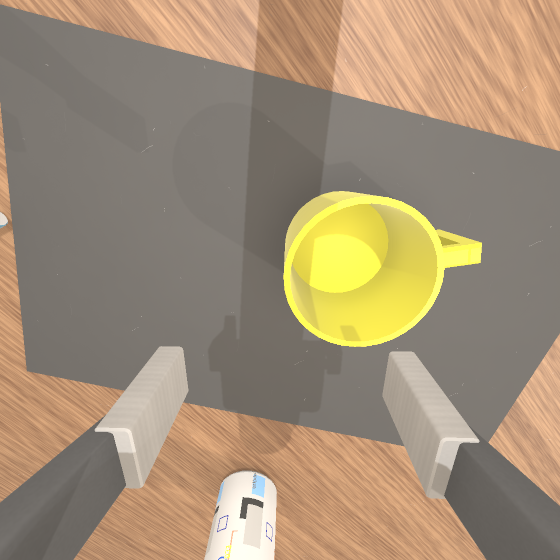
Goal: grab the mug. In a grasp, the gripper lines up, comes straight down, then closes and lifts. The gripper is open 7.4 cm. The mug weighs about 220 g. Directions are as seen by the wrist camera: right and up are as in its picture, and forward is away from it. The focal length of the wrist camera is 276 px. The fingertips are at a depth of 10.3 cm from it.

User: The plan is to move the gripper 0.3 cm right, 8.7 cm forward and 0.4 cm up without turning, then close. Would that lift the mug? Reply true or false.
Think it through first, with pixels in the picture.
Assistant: Open fingertips: (233, 322) and (340, 324)
Their height above the table: 5.5 cm
Way in: a finger hits the mug at (354, 341).
Answer: false
